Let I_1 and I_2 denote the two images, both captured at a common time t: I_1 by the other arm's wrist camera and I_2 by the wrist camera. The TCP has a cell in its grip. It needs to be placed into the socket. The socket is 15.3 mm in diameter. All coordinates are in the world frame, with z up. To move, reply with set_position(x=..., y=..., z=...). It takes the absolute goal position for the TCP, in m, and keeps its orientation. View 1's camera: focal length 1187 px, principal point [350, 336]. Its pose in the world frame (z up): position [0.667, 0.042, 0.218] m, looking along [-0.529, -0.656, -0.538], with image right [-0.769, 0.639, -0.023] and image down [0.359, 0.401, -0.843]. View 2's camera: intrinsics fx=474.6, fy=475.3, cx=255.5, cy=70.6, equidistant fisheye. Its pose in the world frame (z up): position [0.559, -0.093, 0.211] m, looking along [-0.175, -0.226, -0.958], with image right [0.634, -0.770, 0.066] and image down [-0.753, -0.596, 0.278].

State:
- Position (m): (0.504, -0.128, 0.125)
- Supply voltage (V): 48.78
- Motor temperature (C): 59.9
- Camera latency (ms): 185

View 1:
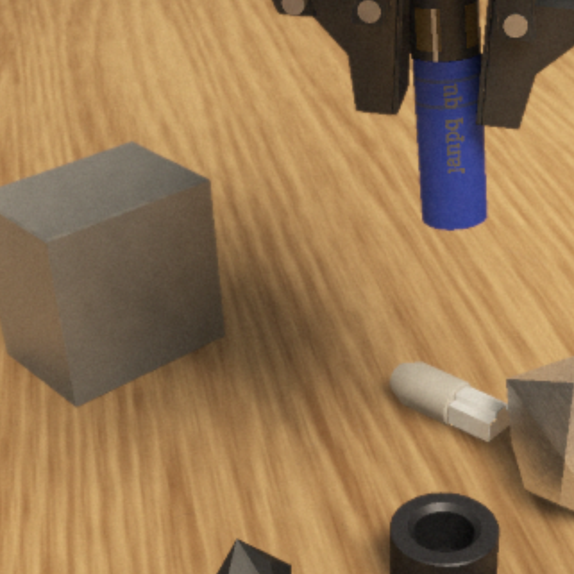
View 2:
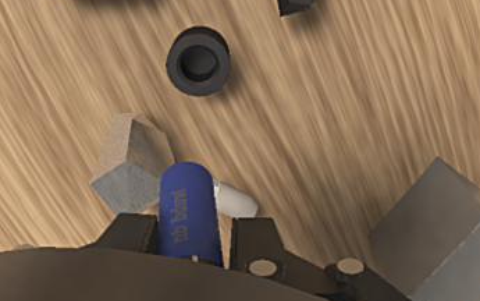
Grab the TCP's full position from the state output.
(0.504, -0.128, 0.125)
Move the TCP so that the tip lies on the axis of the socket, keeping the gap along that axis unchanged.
set_position(x=0.511, y=-0.121, z=0.125)
